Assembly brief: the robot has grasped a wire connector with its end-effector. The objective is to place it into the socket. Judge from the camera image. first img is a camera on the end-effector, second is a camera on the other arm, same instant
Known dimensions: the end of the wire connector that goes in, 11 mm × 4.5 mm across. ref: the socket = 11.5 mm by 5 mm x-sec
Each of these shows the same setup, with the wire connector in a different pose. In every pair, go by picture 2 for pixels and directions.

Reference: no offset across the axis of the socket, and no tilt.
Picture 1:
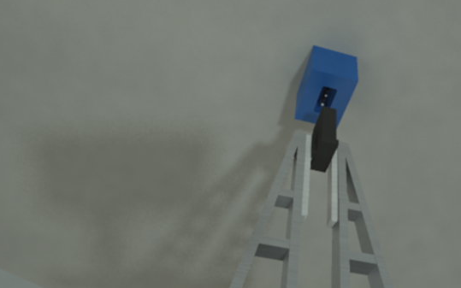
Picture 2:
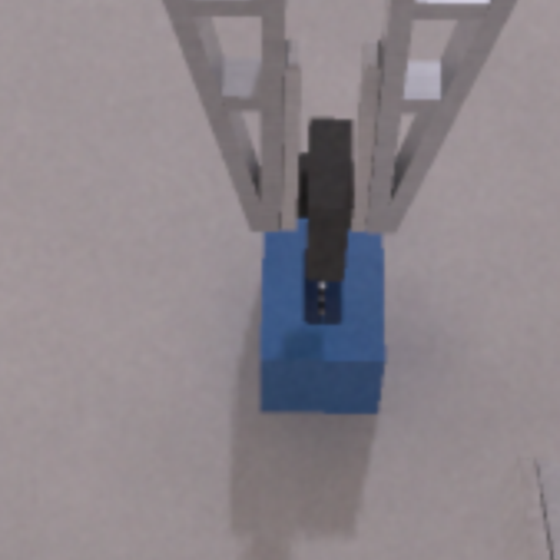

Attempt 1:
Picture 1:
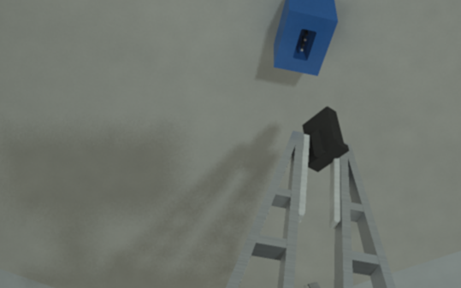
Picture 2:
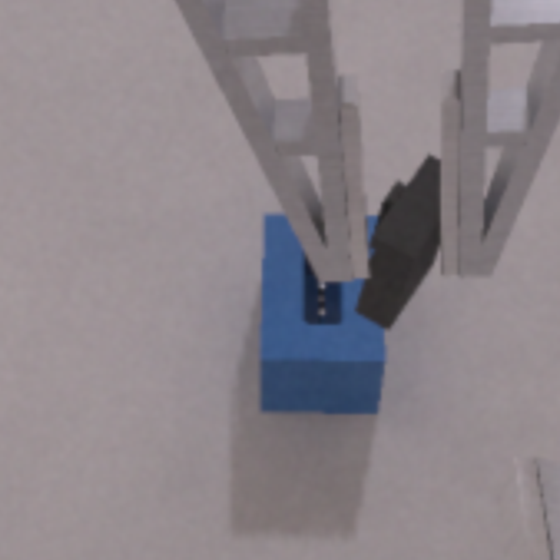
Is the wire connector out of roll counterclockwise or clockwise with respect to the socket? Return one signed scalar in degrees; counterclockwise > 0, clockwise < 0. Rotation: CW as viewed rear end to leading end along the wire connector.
-30
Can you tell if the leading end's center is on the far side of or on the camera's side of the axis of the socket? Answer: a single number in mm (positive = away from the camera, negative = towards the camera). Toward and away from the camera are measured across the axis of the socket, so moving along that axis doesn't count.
-11.8
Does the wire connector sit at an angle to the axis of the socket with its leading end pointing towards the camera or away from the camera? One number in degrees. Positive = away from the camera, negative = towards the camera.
0
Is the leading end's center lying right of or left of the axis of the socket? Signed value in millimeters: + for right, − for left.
8.4
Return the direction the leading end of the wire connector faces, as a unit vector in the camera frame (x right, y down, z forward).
[-0.09, 0.48, 0.88]

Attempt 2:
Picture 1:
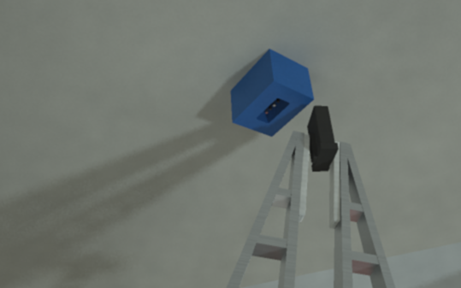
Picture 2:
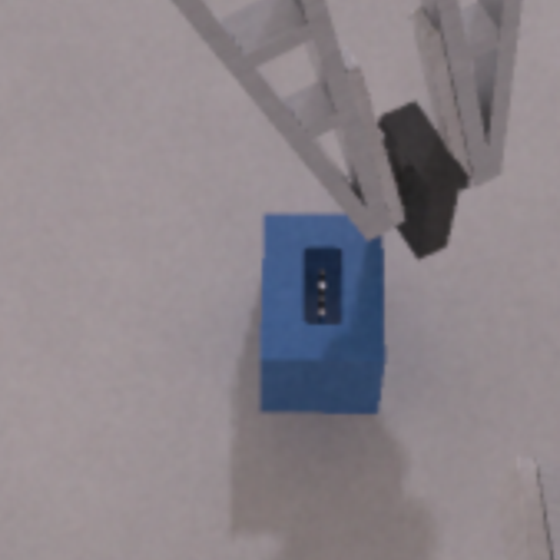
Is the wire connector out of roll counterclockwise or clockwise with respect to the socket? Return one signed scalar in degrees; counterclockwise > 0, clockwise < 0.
29
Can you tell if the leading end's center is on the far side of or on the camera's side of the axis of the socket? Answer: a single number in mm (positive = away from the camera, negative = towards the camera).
8.8
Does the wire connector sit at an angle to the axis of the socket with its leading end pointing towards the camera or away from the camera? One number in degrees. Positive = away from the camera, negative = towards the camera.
2
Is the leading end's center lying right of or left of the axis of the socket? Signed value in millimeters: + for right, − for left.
10.1
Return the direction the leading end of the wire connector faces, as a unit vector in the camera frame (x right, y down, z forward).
[0.00, 0.46, 0.89]

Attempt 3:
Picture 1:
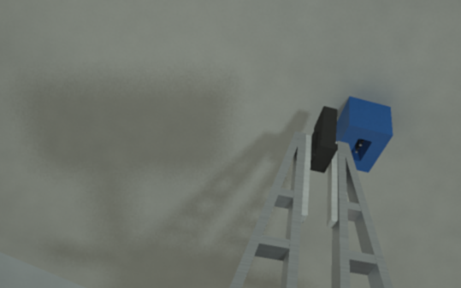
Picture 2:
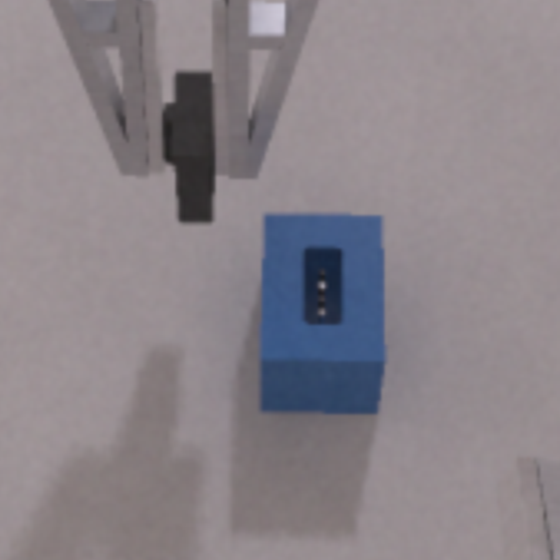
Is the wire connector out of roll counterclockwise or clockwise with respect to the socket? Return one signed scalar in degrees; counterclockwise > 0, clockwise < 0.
0
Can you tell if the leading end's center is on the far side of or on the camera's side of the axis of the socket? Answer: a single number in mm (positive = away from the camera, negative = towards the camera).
13.5
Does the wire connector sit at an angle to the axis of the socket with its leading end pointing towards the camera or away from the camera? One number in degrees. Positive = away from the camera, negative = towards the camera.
3
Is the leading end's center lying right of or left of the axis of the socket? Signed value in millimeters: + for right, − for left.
-16.0
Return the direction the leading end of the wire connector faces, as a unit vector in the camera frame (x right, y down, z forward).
[0.01, 0.45, 0.89]

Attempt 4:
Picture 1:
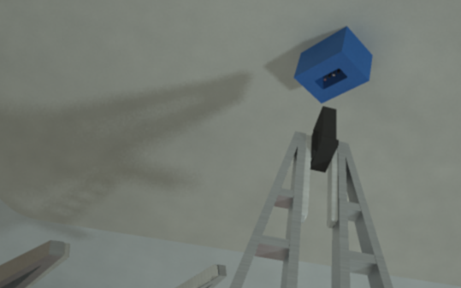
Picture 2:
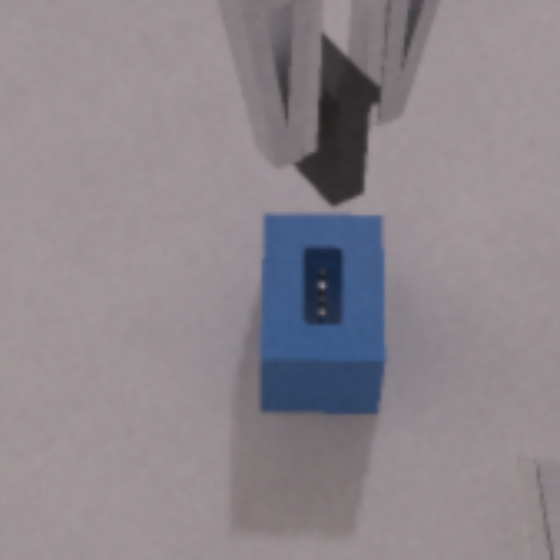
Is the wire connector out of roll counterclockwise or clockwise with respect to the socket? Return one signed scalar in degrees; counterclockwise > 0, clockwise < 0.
33
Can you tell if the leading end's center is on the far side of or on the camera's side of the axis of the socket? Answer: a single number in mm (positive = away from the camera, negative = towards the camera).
1.9
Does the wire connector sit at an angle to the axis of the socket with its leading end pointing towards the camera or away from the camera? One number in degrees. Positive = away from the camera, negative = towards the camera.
-10
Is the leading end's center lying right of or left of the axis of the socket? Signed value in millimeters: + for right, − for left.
-0.9
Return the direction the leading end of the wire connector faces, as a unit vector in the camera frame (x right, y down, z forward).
[0.01, 0.64, 0.77]

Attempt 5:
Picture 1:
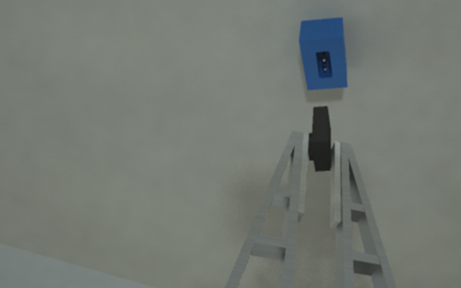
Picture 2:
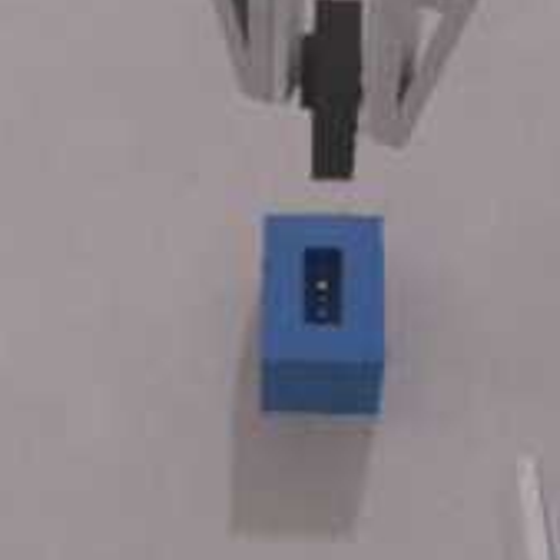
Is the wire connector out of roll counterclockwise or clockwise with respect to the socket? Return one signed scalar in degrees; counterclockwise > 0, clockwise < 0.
0
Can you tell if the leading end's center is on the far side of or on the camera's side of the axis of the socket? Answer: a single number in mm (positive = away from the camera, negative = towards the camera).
0.0
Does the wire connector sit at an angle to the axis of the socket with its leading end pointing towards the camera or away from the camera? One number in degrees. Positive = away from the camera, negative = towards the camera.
0
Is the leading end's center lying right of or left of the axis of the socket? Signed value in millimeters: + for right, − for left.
0.0
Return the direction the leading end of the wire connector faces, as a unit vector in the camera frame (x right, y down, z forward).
[0.01, 0.49, 0.87]
